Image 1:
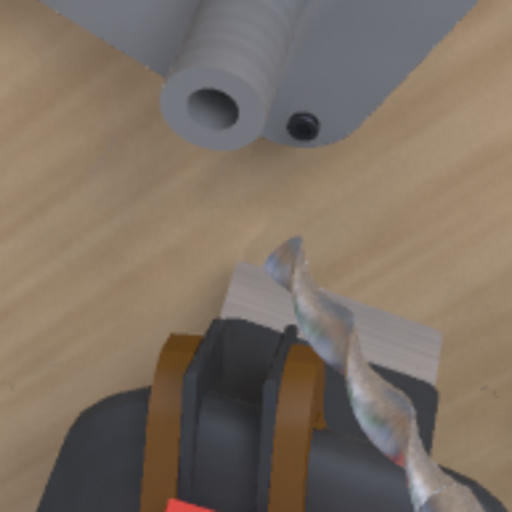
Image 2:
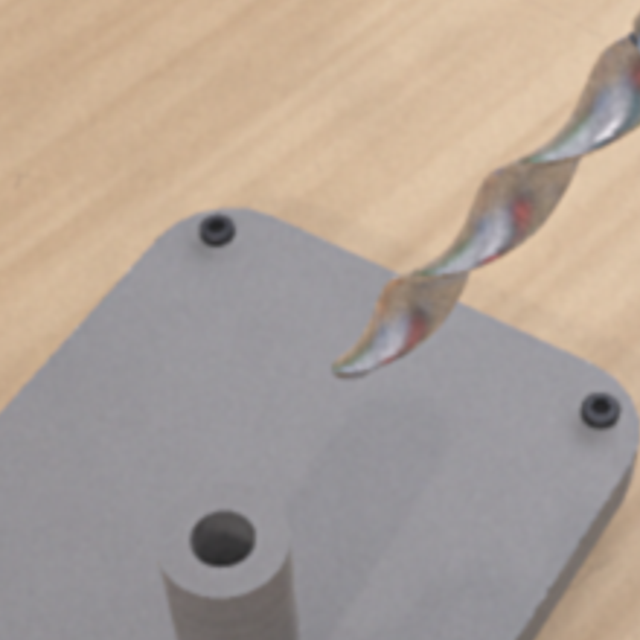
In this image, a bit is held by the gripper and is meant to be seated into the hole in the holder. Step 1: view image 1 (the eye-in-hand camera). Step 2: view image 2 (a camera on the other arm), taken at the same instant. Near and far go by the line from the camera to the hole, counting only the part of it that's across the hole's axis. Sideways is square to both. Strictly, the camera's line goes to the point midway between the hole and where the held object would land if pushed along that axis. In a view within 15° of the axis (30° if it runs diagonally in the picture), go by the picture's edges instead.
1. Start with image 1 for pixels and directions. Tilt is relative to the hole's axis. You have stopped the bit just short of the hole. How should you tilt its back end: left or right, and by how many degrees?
Left, 31°
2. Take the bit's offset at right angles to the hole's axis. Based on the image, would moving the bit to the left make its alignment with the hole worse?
No
